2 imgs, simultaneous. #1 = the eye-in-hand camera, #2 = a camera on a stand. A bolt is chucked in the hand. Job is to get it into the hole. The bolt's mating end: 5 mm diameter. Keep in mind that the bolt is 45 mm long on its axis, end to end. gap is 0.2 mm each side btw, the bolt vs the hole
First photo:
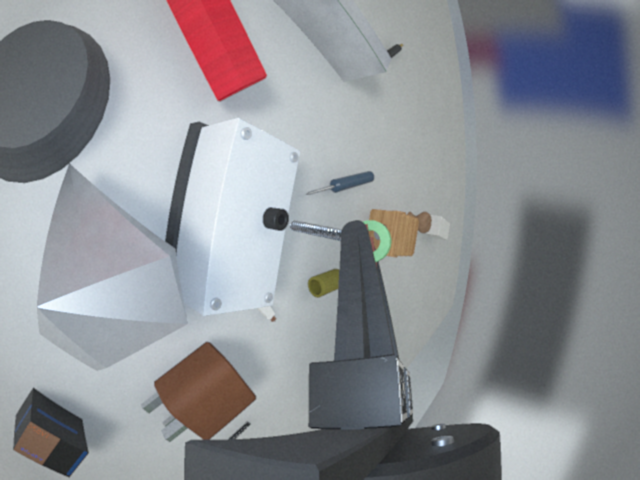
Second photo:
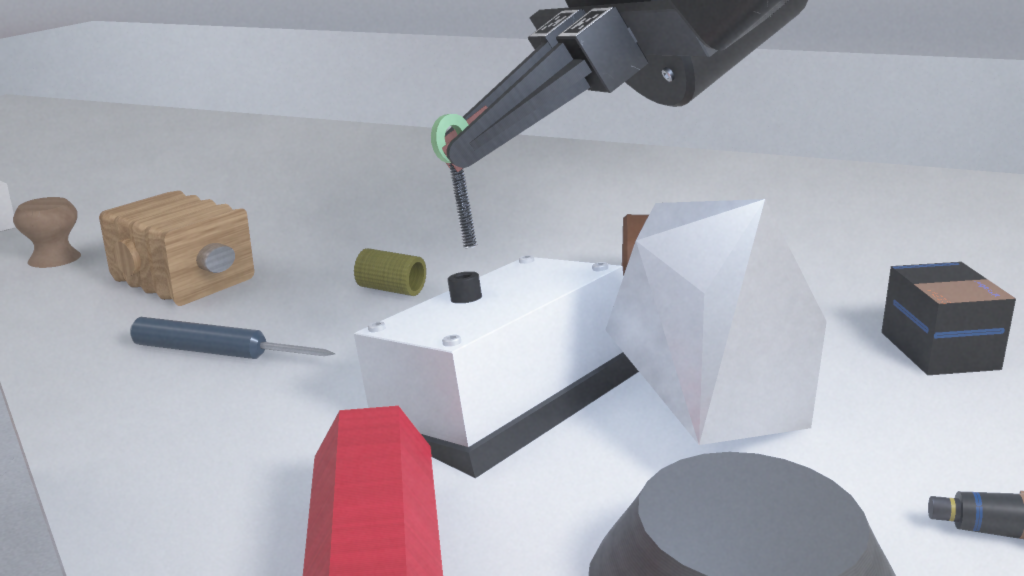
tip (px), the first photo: [292, 225]
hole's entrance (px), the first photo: [282, 220]
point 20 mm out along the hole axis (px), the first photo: [316, 225]
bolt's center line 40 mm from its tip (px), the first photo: [378, 243]
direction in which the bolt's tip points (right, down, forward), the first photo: [-0.85, -0.19, 0.49]
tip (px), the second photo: [470, 246]
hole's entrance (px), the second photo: [462, 275]
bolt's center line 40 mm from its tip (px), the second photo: [449, 128]
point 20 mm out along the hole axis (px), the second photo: [453, 219]
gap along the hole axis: 10.2 mm
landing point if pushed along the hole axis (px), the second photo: [474, 275]
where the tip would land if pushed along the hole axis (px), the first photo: [276, 222]
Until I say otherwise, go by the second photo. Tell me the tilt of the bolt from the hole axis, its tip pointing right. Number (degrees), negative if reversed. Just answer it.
1
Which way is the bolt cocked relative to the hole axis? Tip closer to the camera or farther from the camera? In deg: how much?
closer, 3°
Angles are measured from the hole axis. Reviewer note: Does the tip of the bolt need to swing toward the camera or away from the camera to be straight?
The tip needs to swing 3° away from the camera.
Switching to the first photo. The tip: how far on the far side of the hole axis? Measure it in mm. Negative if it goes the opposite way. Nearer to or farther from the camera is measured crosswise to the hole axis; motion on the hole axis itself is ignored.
-4.1
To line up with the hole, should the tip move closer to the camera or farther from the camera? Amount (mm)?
farther, 4.1 mm
